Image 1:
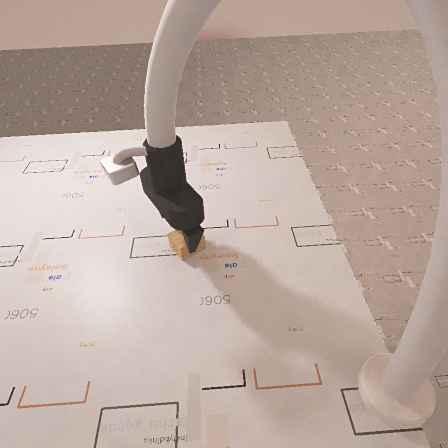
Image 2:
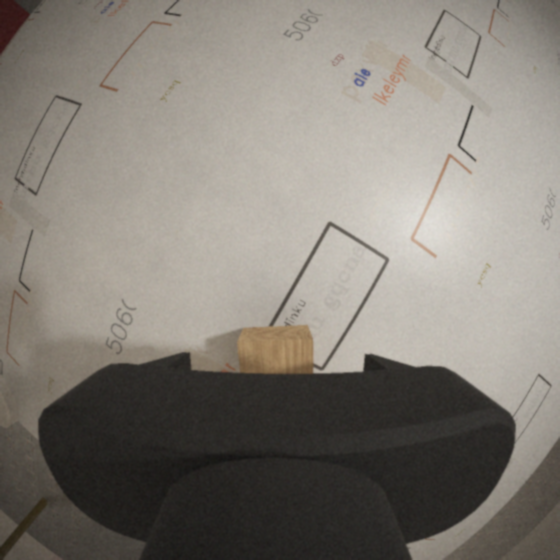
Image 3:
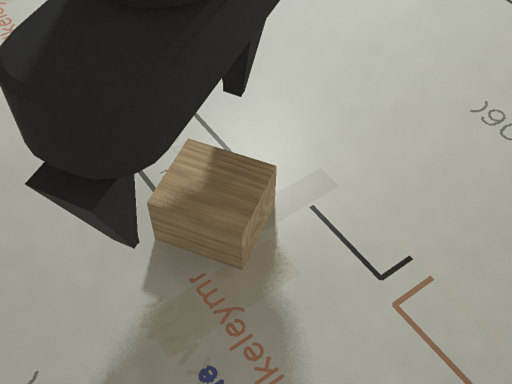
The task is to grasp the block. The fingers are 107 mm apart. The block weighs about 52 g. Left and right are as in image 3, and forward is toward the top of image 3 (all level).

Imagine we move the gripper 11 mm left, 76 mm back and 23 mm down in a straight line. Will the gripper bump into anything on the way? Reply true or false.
true
